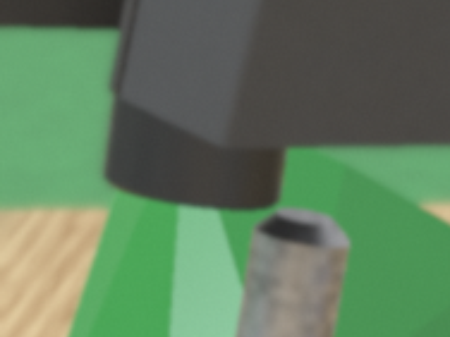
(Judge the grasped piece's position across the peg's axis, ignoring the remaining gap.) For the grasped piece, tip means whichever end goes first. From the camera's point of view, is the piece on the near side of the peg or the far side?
The near side.
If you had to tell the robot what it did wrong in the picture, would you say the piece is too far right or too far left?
I'd say it's too far left.
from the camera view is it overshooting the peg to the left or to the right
to the left
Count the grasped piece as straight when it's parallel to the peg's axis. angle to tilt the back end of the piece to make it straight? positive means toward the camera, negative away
+3°
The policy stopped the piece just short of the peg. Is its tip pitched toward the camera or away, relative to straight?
Its tip is pitched toward the camera.
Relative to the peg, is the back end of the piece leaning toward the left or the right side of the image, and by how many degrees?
Toward the left side, 2 degrees
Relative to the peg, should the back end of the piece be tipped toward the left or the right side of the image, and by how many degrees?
Toward the right side, 2 degrees
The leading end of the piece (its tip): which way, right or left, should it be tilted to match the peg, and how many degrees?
Left, 2°
